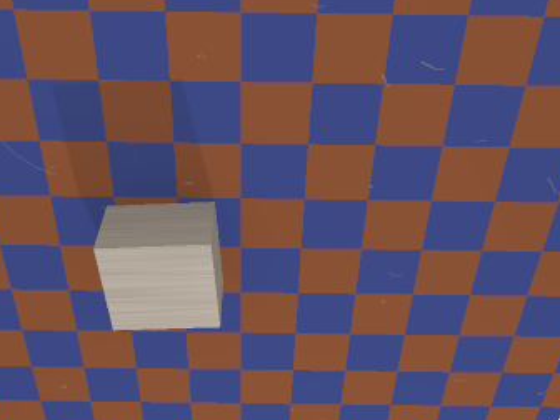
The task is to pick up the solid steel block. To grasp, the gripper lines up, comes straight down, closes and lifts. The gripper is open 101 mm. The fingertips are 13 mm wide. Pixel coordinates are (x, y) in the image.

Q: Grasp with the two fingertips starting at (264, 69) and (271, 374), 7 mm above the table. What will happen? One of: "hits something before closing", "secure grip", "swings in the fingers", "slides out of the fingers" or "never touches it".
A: never touches it
